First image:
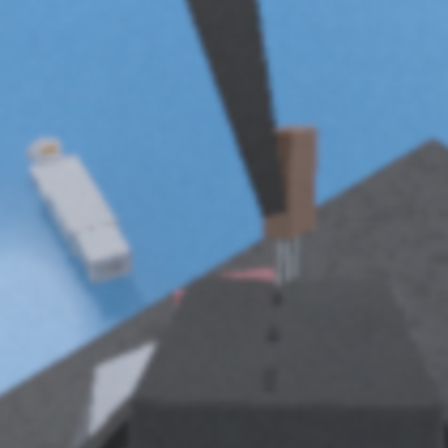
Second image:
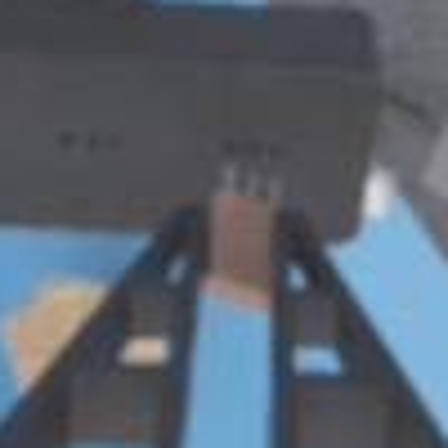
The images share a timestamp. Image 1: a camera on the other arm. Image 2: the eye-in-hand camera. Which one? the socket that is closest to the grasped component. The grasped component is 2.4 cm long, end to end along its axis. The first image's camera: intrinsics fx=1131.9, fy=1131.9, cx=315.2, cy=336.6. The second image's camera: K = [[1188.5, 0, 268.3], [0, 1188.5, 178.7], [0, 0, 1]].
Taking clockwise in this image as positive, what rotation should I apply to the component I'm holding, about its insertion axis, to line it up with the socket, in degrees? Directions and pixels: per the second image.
-21°
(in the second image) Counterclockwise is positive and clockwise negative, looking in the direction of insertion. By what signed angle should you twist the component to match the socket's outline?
+21°
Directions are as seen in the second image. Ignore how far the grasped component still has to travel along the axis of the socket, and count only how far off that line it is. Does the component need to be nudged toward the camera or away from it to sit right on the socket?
Toward it
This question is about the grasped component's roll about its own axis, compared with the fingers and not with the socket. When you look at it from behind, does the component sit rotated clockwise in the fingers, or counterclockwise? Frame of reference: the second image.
clockwise
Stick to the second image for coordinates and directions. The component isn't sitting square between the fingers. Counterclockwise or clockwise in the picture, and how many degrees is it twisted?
Clockwise, 21°
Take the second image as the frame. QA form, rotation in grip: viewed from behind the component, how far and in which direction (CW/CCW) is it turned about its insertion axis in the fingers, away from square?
21° CW
